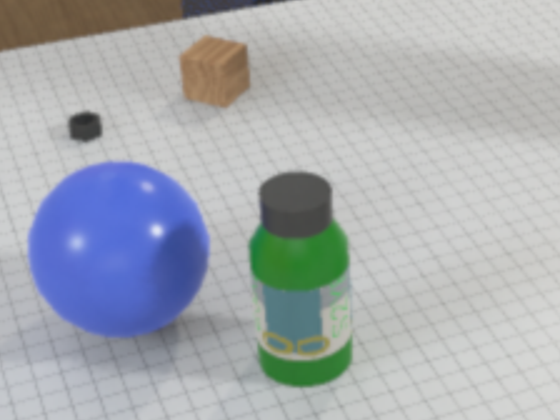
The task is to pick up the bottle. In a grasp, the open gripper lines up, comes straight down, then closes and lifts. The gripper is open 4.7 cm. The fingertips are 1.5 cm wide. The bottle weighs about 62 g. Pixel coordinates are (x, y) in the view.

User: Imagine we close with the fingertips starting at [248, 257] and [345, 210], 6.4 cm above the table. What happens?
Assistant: It's held firmly, and lifts cleanly.
